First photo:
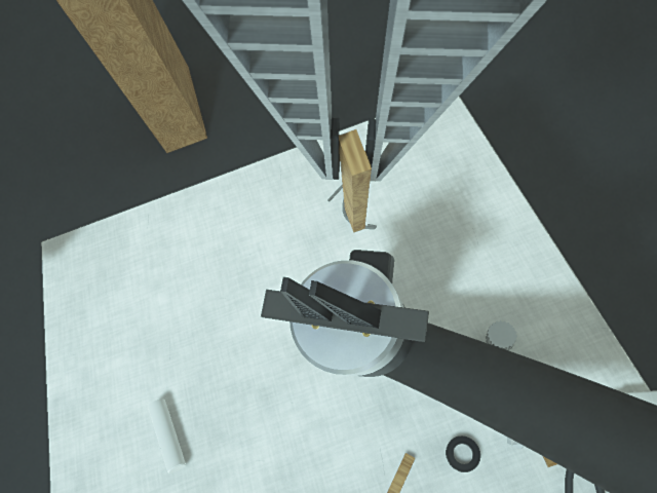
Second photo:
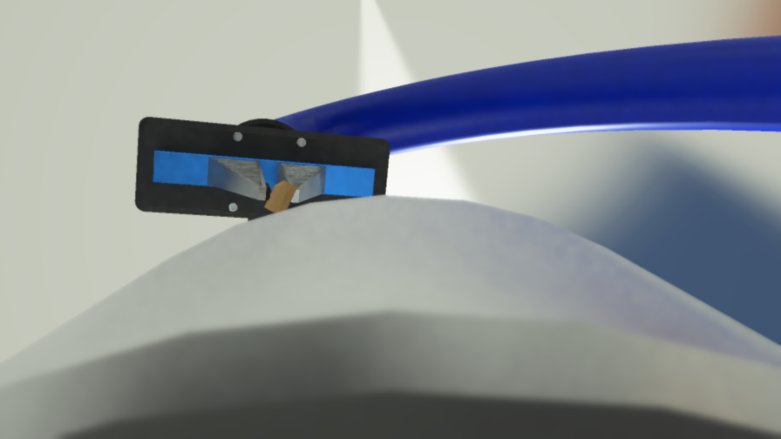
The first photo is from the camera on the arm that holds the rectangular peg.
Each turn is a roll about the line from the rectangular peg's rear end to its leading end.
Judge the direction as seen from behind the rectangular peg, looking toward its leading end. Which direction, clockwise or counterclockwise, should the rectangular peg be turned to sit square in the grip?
clockwise

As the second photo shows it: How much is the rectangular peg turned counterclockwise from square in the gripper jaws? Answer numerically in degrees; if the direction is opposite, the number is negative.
-21.8

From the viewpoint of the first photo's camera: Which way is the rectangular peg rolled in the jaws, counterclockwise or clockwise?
counterclockwise

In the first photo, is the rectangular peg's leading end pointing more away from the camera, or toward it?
away
